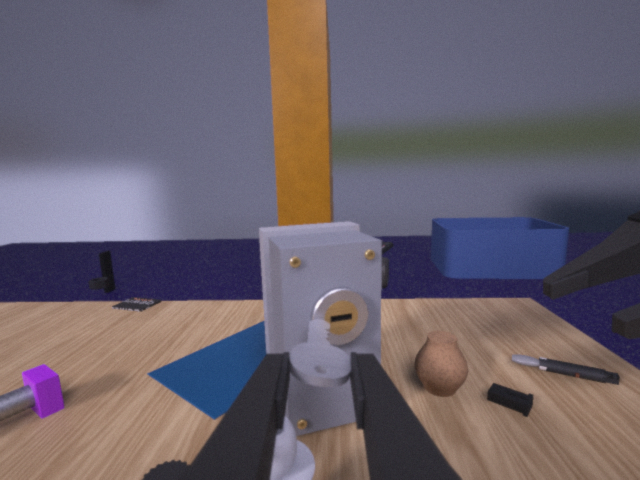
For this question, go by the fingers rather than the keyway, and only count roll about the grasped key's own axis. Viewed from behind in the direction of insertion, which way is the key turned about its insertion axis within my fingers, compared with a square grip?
Clockwise
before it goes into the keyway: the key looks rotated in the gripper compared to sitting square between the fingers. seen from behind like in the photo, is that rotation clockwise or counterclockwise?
clockwise
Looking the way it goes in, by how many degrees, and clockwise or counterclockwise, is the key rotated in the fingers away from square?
It's rotated 9° clockwise away from square.
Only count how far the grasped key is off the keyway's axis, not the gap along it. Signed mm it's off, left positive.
9.2 mm
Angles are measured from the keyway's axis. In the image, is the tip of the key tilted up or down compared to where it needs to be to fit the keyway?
up
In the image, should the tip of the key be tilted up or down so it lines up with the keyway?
down
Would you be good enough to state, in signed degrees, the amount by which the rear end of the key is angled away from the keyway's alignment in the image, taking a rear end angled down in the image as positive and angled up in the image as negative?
+3°
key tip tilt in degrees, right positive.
17
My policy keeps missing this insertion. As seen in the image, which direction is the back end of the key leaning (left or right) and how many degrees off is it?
Left, 17 degrees
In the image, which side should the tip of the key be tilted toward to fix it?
Left
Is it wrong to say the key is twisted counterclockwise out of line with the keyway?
Yes
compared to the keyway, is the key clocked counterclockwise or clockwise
clockwise
